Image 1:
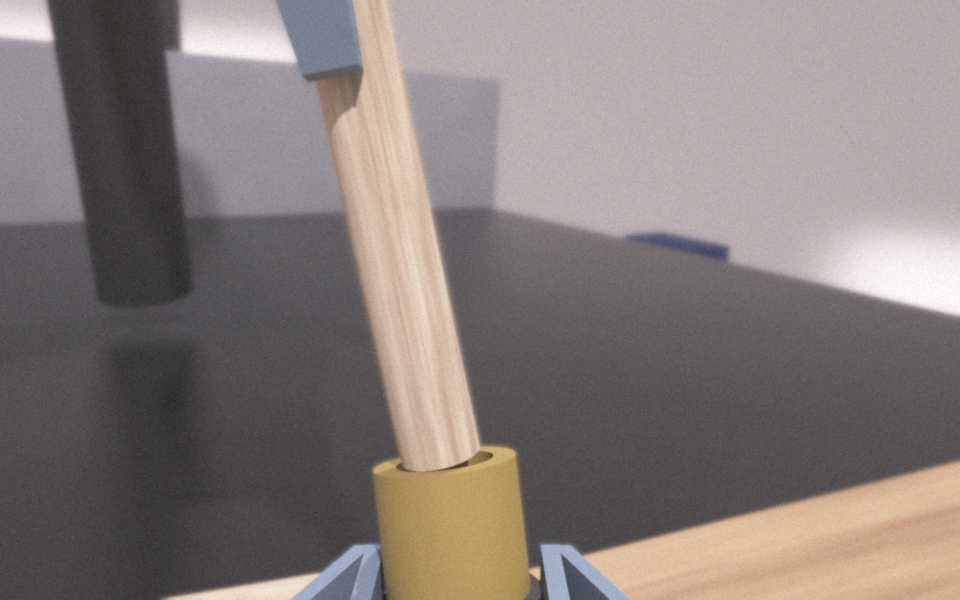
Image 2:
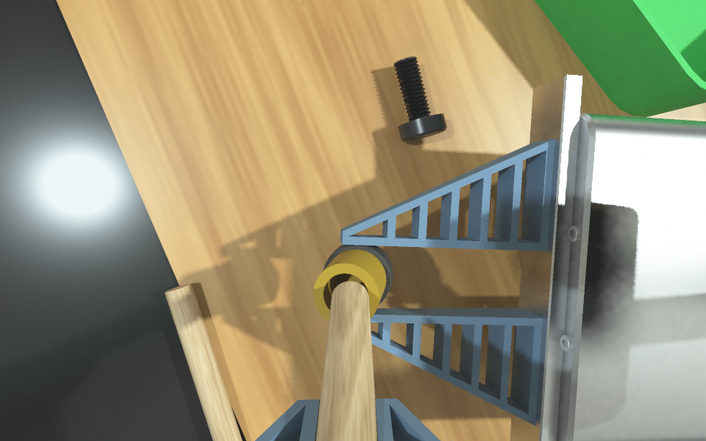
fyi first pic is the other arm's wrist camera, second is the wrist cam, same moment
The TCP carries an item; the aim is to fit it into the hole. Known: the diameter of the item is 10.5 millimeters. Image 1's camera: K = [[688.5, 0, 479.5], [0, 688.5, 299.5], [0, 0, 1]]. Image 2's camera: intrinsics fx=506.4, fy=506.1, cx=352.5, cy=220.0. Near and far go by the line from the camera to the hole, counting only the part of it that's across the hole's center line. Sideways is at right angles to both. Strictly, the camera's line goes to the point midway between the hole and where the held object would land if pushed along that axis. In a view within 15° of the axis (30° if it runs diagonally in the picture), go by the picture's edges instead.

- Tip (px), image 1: (440, 454)
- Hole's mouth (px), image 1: (444, 460)
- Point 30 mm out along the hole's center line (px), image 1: (420, 237)
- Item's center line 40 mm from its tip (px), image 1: (374, 148)
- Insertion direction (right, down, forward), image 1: [0.11, 0.99, -0.05]
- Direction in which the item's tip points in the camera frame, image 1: [0.20, 0.97, 0.13]
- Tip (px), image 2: (350, 298)
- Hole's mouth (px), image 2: (345, 295)
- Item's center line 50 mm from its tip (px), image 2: (347, 410)
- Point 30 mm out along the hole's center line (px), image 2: (320, 338)
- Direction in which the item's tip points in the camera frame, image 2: [0.00, -0.26, 0.96]
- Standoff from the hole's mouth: 1.1 mm
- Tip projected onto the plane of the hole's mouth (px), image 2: (350, 297)
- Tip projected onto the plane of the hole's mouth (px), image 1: (441, 463)
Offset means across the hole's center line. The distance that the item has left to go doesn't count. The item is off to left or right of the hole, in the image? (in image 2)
Right
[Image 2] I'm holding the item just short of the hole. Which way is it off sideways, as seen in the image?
Right.
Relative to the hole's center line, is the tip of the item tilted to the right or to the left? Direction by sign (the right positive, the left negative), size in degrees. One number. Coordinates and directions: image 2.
-11.3
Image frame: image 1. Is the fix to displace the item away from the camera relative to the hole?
Yes
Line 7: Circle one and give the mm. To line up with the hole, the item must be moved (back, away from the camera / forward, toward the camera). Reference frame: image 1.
Back, away from the camera, 1.4 mm
